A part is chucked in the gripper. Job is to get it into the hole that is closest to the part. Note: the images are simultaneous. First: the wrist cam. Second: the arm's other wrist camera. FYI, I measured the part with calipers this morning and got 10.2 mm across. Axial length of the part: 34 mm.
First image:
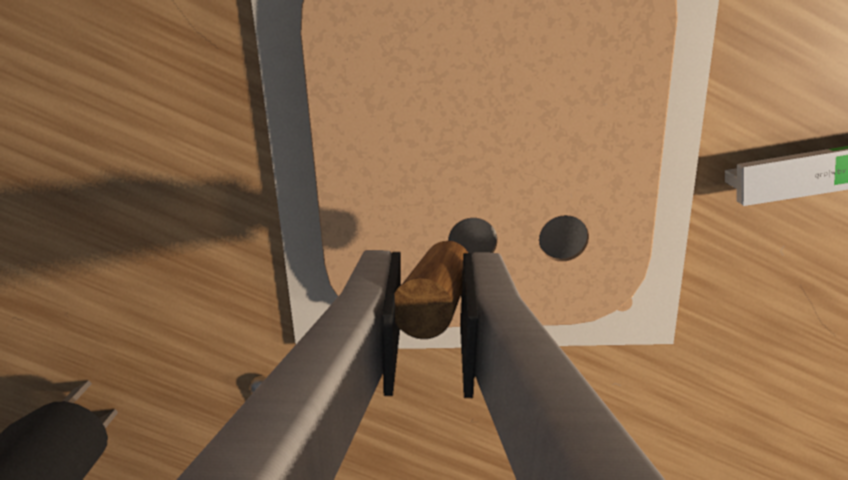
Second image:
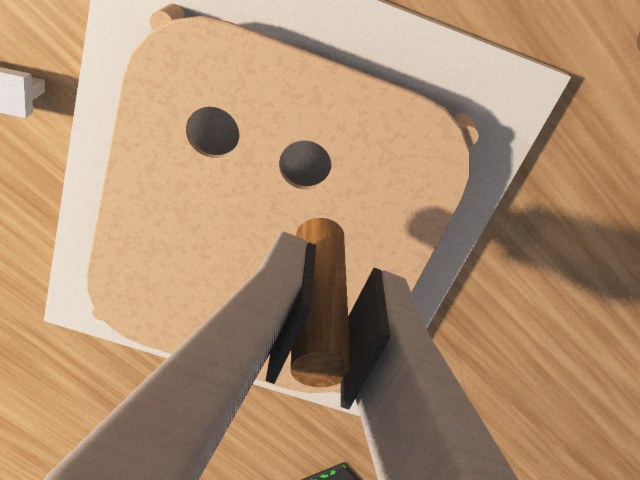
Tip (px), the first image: (447, 263)
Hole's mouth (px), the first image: (472, 240)
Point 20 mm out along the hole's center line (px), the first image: (477, 273)
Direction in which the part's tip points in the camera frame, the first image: [0.16, -0.18, 0.97]
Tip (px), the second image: (320, 236)
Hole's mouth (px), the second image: (305, 165)
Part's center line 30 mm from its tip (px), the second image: (320, 352)
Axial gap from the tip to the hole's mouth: 23.6 mm
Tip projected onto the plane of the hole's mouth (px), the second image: (325, 188)
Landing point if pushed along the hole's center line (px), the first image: (446, 226)
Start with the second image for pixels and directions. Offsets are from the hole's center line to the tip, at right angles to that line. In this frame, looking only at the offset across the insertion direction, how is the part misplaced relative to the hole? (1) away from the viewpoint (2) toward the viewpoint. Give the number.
1
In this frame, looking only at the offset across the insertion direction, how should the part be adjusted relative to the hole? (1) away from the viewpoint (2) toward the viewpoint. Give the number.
2
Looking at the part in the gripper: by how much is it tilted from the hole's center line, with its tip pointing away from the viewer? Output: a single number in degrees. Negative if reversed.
-12.1
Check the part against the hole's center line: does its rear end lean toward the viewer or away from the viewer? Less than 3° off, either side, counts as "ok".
Away
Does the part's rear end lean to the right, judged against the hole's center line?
Yes
